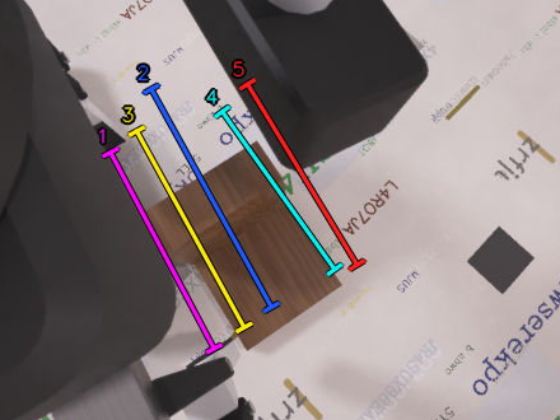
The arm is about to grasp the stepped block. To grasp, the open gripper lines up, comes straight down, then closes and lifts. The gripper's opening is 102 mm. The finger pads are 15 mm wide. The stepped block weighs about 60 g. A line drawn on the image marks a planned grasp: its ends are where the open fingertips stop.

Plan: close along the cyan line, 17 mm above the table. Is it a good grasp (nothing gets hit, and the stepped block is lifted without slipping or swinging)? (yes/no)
yes
